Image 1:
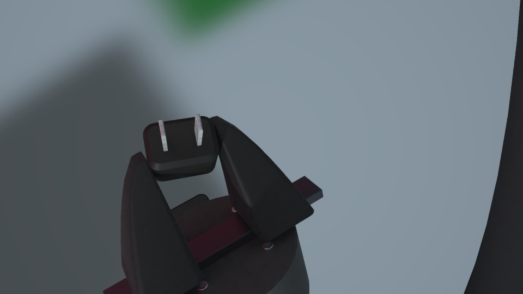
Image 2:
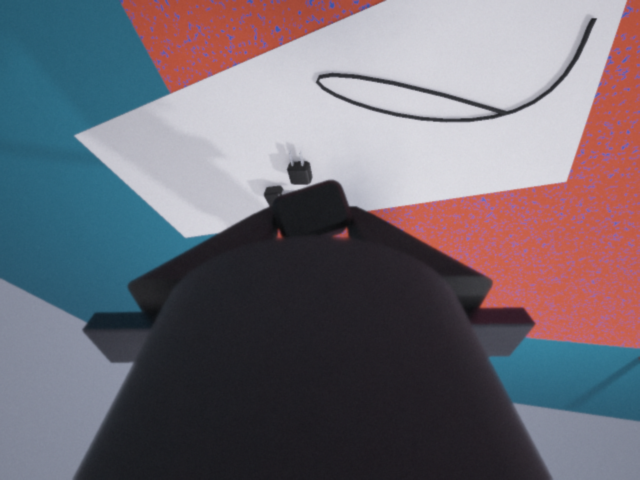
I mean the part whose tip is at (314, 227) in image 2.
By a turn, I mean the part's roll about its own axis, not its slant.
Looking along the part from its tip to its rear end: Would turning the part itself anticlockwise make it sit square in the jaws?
yes
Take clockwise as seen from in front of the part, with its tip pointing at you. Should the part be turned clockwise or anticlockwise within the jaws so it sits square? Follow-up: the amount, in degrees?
18 deg anticlockwise
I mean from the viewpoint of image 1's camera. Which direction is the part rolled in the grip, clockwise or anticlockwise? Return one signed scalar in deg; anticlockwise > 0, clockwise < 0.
-18
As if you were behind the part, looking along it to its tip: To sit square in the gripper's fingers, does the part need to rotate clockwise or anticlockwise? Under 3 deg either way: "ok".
clockwise
